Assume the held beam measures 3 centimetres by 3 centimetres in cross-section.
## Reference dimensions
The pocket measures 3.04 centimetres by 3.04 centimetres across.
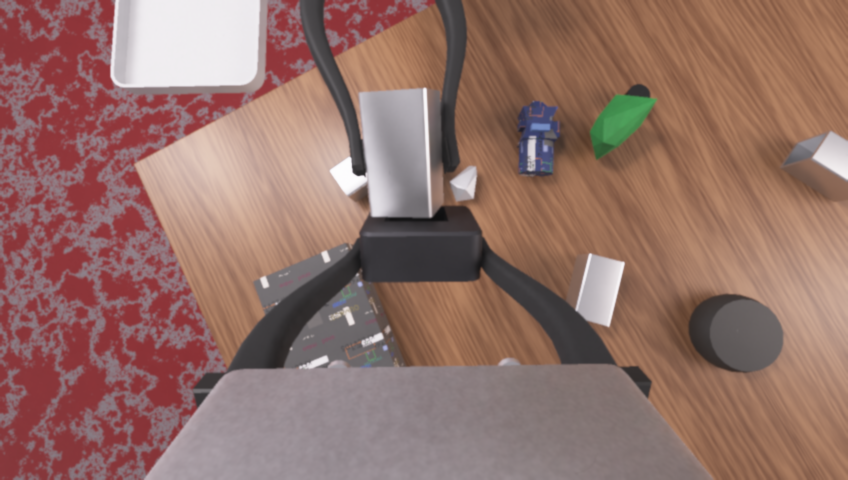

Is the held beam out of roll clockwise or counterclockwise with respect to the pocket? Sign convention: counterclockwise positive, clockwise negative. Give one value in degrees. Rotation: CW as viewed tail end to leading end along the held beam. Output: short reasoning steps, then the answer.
Across its leading end, its midline runs from (380, 208) to (438, 209)
Matched to the pocket, that would run from (378, 210) to (439, 207)
So it's rolled about 15° clockwise
Answer: -15

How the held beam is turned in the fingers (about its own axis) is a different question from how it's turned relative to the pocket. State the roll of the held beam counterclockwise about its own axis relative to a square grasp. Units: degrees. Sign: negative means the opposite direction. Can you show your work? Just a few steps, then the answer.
Across its leading end, its midline runs from (380, 208) to (438, 209)
Square in the fingers, that would run from (378, 211) to (438, 205)
So it's rolled about 27° clockwise
Answer: -27

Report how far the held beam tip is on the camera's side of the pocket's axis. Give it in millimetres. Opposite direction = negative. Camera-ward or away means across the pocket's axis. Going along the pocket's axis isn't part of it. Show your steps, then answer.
Leading end at (408, 208), pocket at (416, 213)
Gap along the axis ≈ 3.7 mm
Pushed straight in, it lands at (408, 215)
Its miss has a component of 2.3 px closer to the camera
Scale that way ≈ 0.5 px/mm
Offset = 2.3 / 0.5 = 4.6 mm
Answer: 4.6

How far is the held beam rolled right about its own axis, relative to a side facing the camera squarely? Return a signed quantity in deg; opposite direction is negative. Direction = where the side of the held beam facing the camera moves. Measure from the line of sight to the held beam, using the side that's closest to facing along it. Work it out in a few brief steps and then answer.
Across its leading end, its midline runs from (380, 208) to (438, 209)
Square to the camera, that would run from (378, 210) to (439, 206)
So it's rolled about 17° left
Answer: -17

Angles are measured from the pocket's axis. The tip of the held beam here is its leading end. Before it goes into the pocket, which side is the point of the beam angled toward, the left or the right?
It's angled toward the right.

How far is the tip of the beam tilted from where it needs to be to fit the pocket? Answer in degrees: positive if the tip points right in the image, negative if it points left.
+3°
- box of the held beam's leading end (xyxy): [369, 201, 444, 217]
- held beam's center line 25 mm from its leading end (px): (405, 157)
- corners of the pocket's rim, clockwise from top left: (388, 206), (444, 206), (448, 221), (384, 221)
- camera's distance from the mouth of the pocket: 18.8 cm
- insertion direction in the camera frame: [0.00, 0.95, 0.32]
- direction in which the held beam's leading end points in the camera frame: [0.05, 0.94, 0.33]
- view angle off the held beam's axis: 76°
